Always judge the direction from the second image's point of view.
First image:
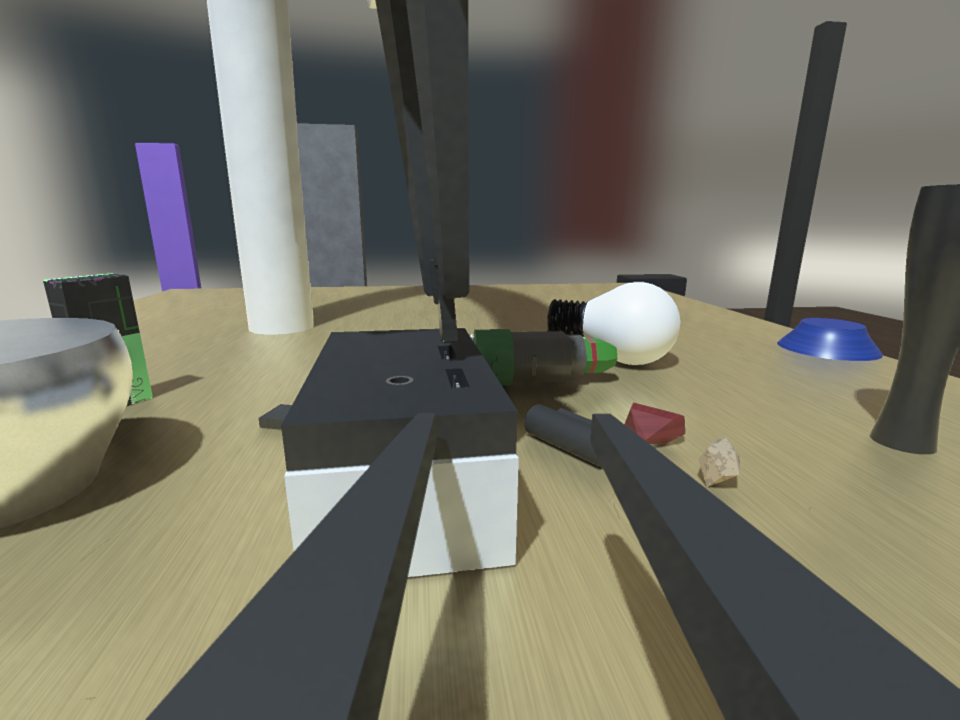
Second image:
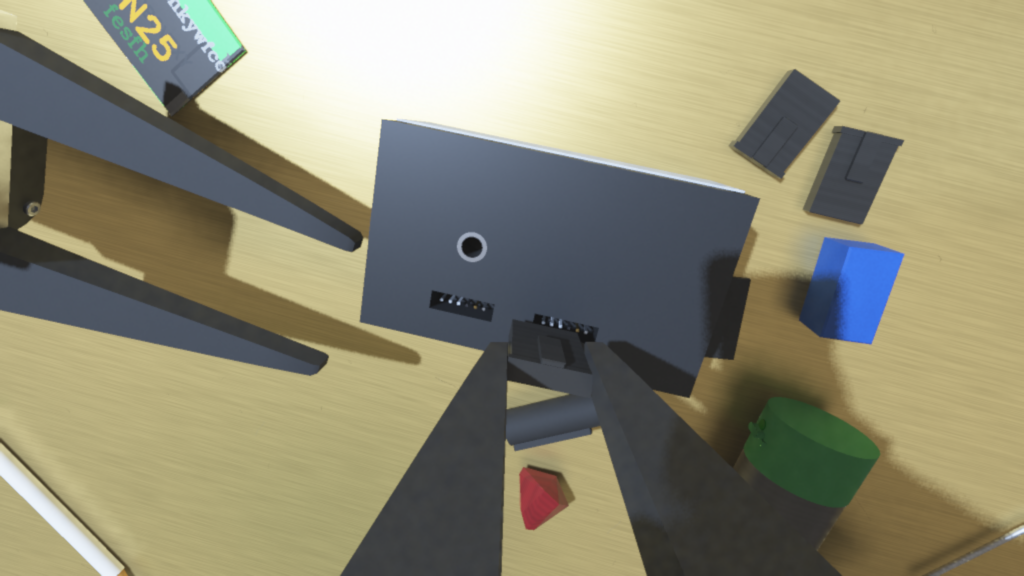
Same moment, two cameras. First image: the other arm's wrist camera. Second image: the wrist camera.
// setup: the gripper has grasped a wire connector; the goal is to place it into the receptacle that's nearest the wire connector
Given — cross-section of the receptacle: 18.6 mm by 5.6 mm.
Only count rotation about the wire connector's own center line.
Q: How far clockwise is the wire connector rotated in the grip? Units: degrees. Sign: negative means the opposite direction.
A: 13
